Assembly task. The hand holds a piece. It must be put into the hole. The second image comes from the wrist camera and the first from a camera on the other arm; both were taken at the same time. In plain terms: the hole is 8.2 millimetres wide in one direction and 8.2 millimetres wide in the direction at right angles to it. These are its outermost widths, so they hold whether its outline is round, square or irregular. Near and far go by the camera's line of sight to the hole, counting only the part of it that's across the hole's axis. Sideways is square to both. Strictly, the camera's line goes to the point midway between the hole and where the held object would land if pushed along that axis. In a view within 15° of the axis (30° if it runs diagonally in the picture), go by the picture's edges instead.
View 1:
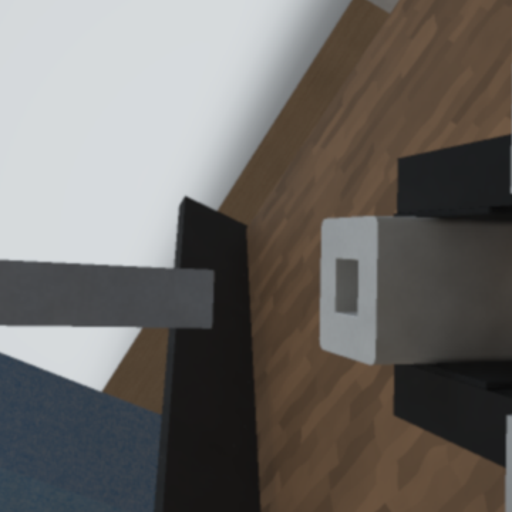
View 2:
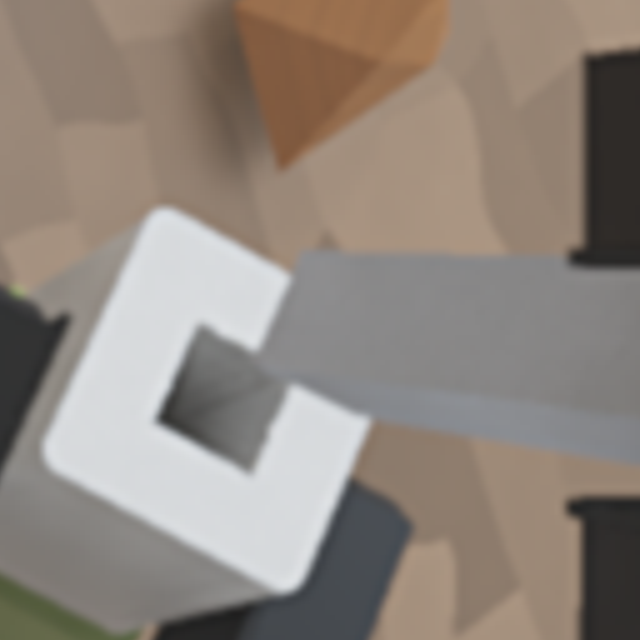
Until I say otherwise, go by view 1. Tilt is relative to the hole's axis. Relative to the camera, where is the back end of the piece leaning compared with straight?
Toward the camera

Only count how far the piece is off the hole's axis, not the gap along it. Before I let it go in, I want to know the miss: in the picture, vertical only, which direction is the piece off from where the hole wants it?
Down

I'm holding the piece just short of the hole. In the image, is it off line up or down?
down

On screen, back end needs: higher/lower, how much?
Lower, 1.8°

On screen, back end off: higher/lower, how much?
Higher, 1.8°
